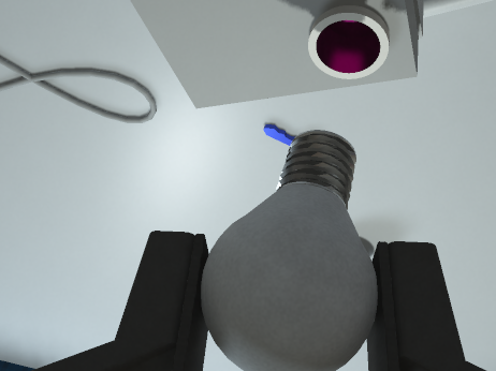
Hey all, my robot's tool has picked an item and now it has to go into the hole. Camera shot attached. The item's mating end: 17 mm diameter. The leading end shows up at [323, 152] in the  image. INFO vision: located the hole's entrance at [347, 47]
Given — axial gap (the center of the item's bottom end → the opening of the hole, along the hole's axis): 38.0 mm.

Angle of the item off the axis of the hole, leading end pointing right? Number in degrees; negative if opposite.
+3
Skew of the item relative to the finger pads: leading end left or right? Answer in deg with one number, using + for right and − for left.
+11
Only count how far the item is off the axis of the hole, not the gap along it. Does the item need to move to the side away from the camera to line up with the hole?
No
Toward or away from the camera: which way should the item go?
Toward the camera
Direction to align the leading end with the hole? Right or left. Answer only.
right
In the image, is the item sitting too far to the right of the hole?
No
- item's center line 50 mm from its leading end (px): [273, 347]
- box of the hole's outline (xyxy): [316, 20, 380, 73]
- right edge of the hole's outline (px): [379, 52]
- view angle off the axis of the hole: 37 degrees
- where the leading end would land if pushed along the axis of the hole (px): [340, 53]
